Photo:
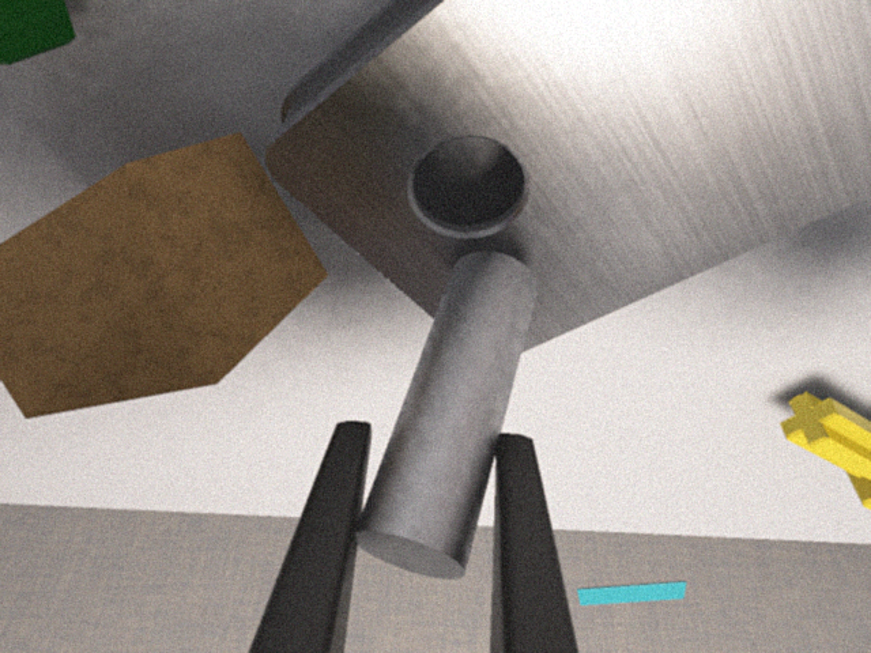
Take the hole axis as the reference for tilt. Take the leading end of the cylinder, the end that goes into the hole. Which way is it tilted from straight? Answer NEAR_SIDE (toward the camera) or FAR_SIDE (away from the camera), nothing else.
NEAR_SIDE
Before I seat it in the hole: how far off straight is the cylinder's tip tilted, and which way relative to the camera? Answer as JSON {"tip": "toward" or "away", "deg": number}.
{"tip": "toward", "deg": 3.9}
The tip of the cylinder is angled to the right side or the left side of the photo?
It is angled to the right side.
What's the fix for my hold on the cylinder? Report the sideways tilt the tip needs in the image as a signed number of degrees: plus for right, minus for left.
-16.5°
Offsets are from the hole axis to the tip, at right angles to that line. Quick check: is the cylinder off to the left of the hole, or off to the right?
It's off to the right.
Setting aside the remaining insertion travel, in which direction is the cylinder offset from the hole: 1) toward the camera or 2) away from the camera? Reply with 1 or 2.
2
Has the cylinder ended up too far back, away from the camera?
Yes
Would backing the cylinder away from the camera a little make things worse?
Yes
